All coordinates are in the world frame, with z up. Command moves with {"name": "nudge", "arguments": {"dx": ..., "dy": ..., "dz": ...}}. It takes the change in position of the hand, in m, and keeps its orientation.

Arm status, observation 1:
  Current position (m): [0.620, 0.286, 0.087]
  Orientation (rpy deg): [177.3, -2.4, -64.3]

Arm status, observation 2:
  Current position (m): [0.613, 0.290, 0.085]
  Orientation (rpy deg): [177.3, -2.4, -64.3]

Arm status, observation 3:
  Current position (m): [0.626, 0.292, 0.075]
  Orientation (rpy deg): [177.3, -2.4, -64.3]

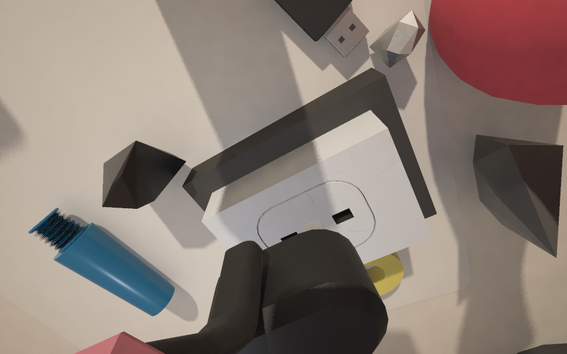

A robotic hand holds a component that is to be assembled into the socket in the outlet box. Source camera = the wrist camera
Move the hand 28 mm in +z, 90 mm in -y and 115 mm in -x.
{"name": "nudge", "arguments": {"dx": -0.115, "dy": -0.090, "dz": 0.028}}
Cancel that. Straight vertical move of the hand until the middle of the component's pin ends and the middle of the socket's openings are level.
{"name": "nudge", "arguments": {"dx": 0.000, "dy": 0.000, "dz": -0.013}}
